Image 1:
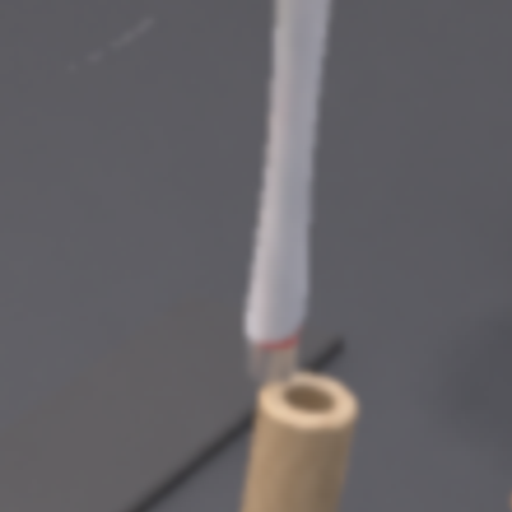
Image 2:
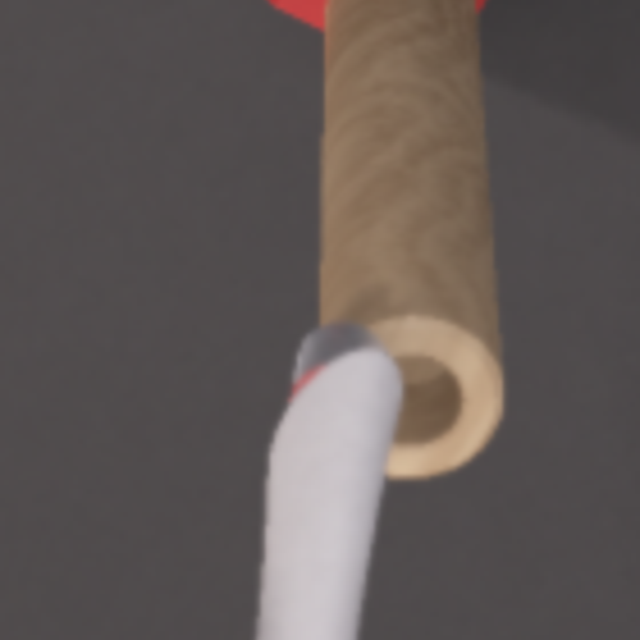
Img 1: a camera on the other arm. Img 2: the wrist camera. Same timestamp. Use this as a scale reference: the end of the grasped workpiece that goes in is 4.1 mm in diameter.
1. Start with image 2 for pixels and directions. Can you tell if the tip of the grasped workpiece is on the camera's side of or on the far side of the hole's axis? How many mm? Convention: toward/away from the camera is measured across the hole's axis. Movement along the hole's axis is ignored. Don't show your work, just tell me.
Camera's side, 2.7 mm
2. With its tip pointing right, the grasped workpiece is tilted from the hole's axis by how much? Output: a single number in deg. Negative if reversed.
4
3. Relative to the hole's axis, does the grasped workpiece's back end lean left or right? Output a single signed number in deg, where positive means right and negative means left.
-4
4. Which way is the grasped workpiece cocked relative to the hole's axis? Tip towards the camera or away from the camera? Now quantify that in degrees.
Towards, 1 degree
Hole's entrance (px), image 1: (309, 398)
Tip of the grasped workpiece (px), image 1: (271, 372)
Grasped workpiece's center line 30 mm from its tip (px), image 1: (299, 47)
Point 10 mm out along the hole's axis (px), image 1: (327, 296)
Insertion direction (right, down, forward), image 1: [-0.14, 0.77, 0.62]
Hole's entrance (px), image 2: (411, 404)
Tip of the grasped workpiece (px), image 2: (343, 360)
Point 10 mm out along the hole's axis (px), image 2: (414, 529)
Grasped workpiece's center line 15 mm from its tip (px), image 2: (316, 561)
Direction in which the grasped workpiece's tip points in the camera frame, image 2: [0.09, -0.71, 0.70]
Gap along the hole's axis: 0.8 mm
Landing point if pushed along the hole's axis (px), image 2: (344, 351)
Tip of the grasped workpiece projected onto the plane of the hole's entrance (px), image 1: (269, 380)
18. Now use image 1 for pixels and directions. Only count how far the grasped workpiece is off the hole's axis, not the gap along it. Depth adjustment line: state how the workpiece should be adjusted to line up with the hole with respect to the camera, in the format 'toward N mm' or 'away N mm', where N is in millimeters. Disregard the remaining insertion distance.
toward 1.8 mm
